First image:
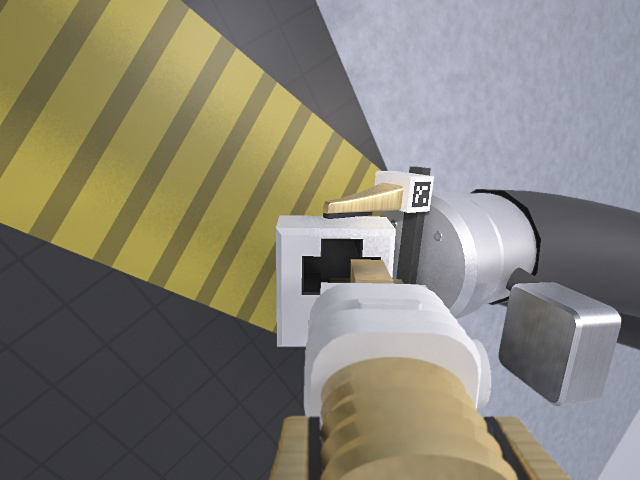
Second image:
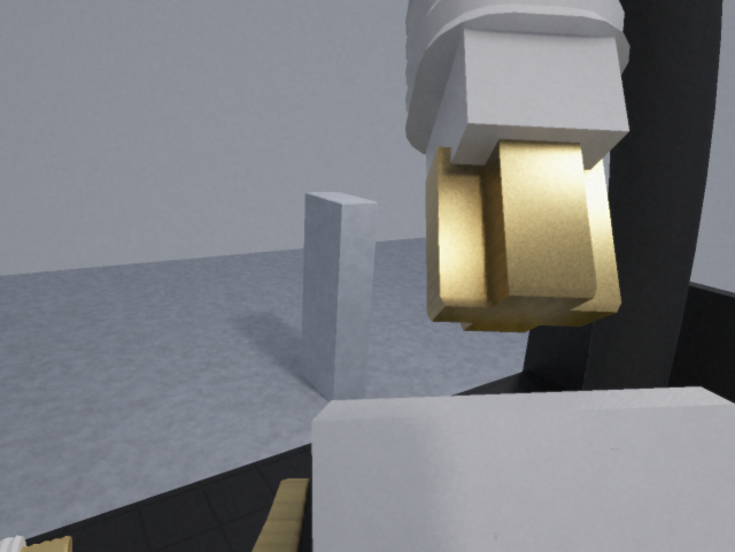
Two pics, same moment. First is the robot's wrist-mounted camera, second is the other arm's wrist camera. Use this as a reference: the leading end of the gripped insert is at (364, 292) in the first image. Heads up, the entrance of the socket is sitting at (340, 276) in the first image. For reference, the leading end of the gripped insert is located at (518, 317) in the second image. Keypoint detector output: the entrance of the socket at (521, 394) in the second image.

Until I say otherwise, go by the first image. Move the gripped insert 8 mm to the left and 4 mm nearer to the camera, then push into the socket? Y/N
No. Swing the gripped insert's back end 4° further from the camera, pivoting on its tip. Then make that move, and push it straight in.
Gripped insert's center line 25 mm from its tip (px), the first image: (371, 318)
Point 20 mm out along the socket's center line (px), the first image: (344, 295)
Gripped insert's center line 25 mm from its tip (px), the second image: (508, 176)
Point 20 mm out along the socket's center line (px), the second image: (508, 280)
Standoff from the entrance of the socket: 12 mm
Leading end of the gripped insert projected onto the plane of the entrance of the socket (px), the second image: (527, 393)
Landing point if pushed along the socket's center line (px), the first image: (361, 281)
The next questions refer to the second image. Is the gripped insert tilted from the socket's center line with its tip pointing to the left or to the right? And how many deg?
3° left
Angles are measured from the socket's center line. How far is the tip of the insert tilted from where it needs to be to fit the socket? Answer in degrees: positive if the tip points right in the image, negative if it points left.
-3°
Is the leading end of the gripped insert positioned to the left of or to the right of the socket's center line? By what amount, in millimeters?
1 mm right
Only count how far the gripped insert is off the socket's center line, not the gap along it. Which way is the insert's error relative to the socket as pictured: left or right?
Right
